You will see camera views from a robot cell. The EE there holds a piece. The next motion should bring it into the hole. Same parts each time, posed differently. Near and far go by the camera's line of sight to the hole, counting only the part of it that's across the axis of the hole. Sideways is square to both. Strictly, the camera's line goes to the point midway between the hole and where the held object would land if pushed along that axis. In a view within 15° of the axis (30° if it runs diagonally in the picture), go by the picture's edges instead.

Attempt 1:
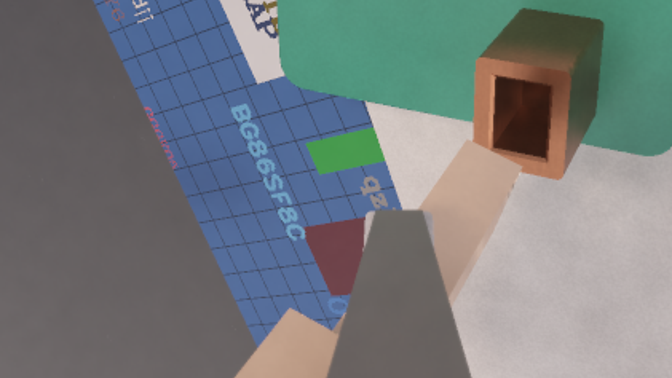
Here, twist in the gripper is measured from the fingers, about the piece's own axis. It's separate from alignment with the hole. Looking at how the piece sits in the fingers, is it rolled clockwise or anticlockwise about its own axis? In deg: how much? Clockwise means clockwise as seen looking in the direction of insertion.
18° clockwise
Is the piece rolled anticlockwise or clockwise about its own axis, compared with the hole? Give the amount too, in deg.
18° clockwise

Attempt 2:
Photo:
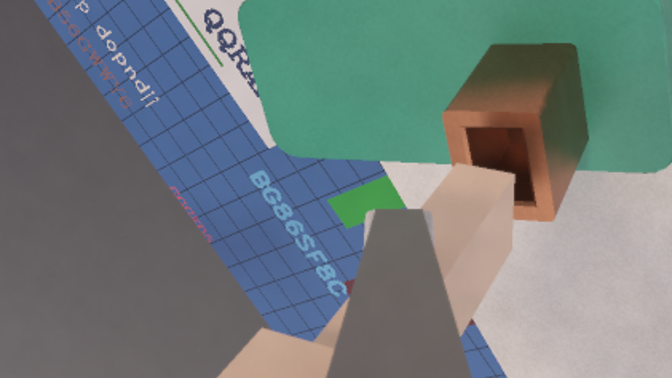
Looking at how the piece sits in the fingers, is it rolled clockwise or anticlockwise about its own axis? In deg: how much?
2° anticlockwise
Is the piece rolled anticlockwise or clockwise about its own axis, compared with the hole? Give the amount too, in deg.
9° clockwise

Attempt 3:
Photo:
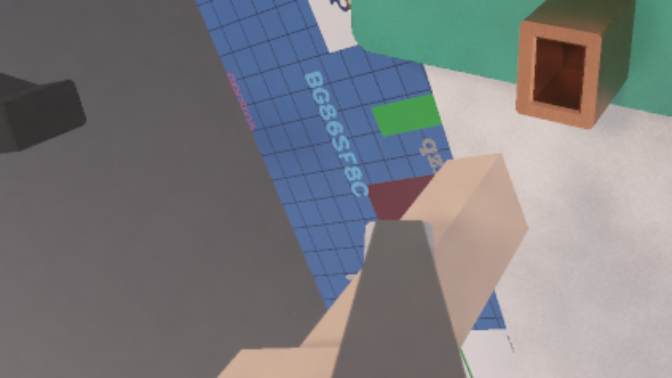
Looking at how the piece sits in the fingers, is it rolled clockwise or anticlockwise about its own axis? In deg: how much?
22° anticlockwise
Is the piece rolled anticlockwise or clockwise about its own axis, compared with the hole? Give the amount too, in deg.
22° anticlockwise

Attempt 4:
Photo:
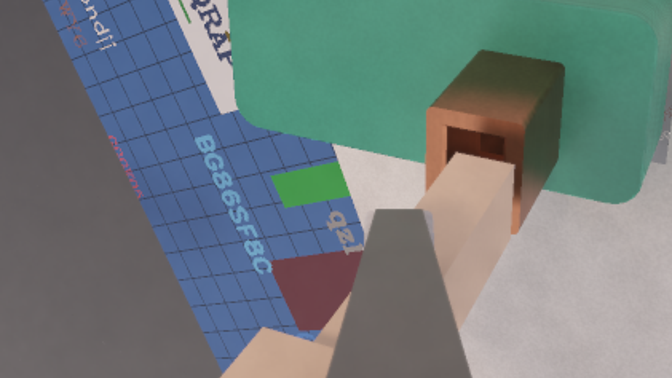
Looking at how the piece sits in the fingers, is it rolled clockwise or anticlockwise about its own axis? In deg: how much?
0°
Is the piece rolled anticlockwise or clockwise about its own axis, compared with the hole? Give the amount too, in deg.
0°

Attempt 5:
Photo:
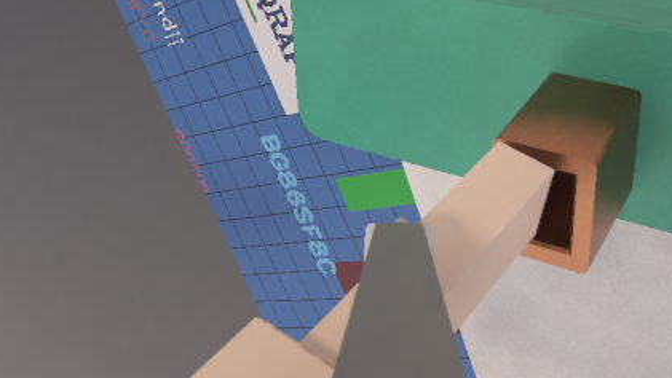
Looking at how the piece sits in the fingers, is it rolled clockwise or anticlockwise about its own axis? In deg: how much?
12° clockwise
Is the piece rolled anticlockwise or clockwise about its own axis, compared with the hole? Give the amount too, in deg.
12° clockwise

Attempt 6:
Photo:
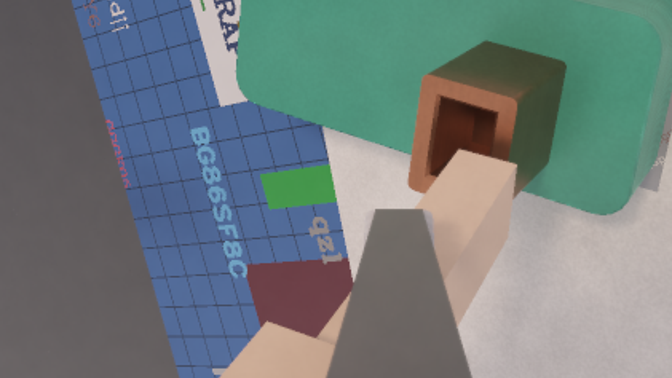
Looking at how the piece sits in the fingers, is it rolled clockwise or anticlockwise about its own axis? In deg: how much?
3° clockwise
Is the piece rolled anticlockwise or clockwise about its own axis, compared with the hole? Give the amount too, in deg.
1° anticlockwise
